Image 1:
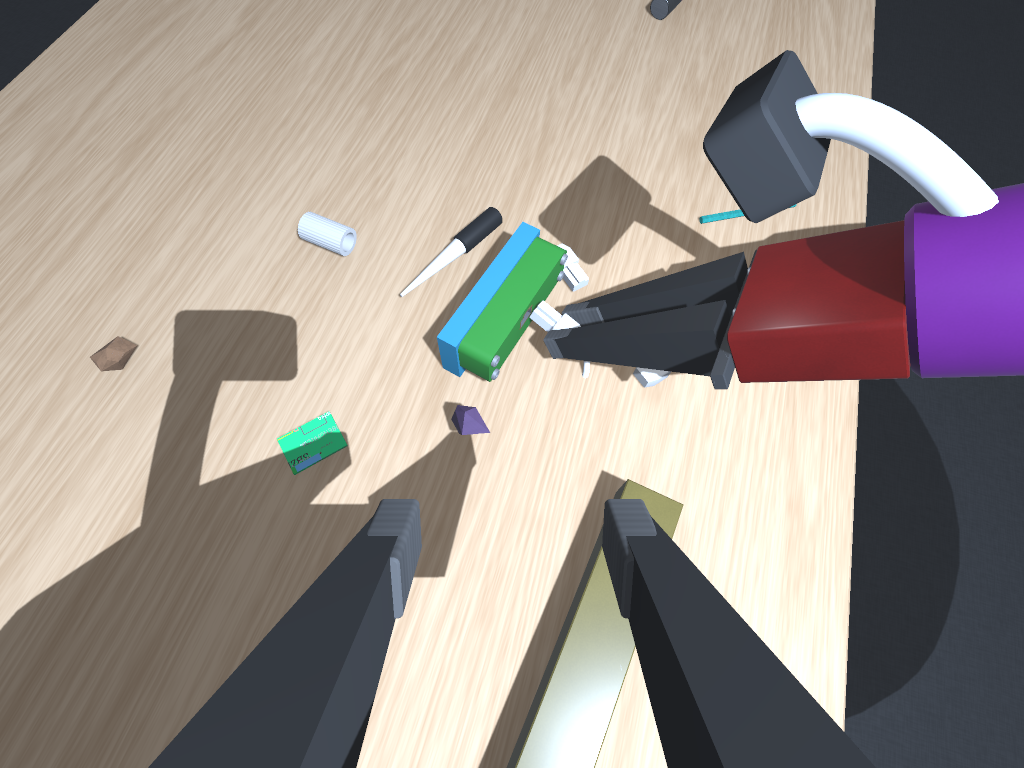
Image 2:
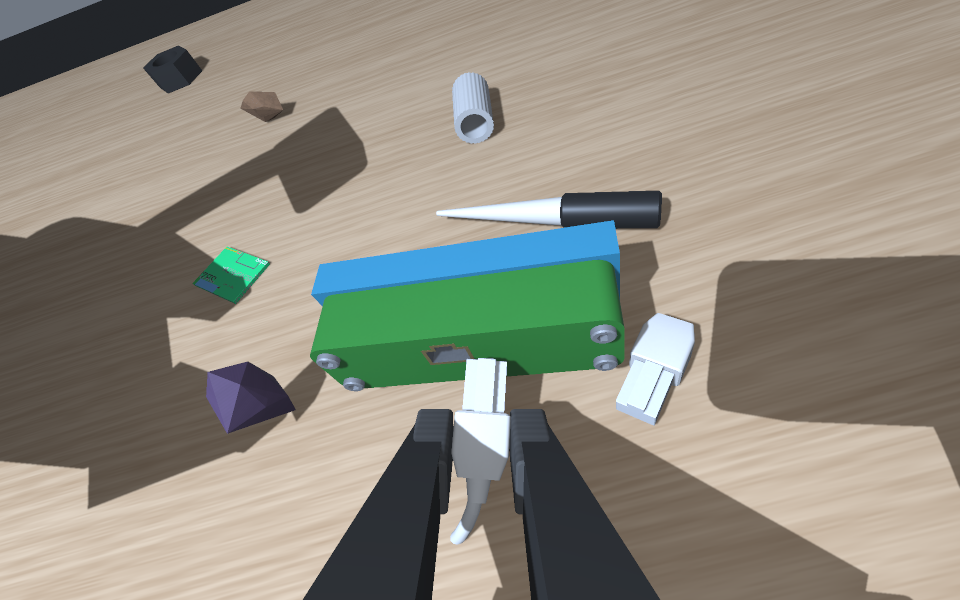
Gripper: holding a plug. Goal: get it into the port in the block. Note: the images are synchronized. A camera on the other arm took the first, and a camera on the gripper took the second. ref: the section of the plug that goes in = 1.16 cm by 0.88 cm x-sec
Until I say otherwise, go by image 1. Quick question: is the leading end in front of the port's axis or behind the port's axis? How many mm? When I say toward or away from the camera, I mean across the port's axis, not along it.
8.8 mm behind
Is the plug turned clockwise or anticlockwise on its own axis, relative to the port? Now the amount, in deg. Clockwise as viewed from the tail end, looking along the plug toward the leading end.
14.0° clockwise
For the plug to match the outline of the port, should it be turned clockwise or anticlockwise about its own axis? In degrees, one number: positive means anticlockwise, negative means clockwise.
14.0
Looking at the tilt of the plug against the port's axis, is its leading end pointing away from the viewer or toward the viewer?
toward
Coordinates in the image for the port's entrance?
x=525, y=317
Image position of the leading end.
x=536, y=308
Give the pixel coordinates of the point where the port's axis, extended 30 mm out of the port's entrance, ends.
x=571, y=340
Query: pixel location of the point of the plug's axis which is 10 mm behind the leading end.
x=549, y=319
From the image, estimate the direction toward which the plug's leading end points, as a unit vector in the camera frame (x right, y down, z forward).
[-0.78, -0.63, 0.01]
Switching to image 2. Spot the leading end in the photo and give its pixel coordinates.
x=486, y=362
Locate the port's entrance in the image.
x=448, y=355
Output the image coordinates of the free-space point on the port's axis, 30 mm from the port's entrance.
x=440, y=459
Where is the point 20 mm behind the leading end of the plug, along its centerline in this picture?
x=481, y=432
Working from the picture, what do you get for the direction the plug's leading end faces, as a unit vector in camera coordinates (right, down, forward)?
[0.07, -0.94, 0.33]
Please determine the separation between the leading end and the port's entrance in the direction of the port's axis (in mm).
1.2
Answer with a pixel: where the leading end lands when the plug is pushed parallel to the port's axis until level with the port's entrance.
x=486, y=358
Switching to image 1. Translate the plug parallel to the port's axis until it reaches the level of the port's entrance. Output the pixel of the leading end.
x=534, y=307
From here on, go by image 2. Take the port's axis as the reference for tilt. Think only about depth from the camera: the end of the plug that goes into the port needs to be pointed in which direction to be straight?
Away from the camera
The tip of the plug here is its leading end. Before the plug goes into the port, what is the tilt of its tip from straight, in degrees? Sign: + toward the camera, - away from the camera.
+14.5°
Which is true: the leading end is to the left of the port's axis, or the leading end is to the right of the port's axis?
right
